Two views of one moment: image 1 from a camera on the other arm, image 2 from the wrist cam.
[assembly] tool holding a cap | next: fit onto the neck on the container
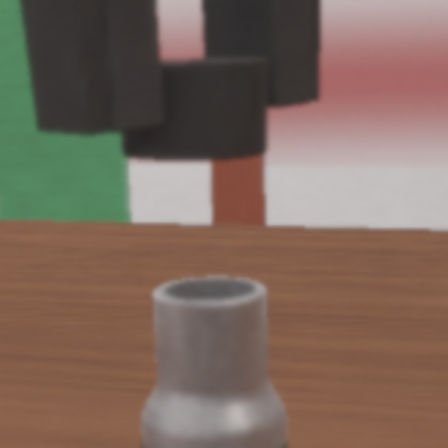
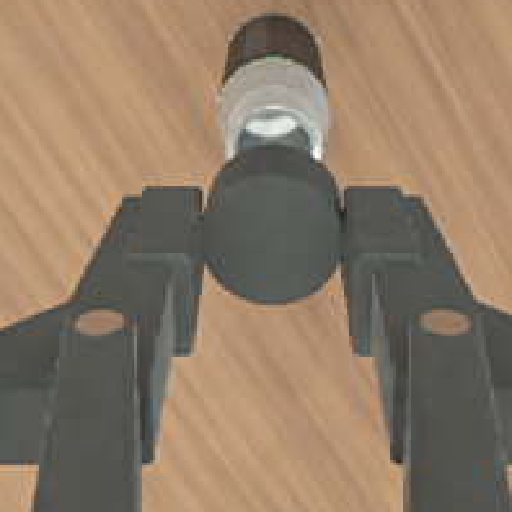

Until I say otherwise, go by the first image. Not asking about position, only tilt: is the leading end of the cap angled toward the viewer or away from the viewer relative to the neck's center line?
Toward

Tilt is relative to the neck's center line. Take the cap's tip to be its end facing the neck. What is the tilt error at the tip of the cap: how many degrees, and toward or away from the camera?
2° toward the camera

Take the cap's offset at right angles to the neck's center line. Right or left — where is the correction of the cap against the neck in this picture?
Right

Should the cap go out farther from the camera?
No

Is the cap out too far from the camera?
Yes
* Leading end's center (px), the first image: [194, 154]
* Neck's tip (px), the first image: [209, 289]
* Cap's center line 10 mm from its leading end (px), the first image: [193, 72]
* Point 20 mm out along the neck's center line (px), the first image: [204, 132]
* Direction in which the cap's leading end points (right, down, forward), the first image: [0.02, 0.97, 0.24]
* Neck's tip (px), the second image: [273, 152]
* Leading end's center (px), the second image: [274, 205]
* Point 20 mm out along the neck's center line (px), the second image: [274, 202]
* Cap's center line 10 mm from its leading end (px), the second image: [271, 237]
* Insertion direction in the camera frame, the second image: [0.00, -0.32, 0.95]
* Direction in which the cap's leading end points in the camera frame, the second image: [0.04, -0.34, 0.94]
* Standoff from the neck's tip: 17.2 mm
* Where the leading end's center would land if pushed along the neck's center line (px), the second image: [274, 162]
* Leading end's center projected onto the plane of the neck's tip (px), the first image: [199, 287]
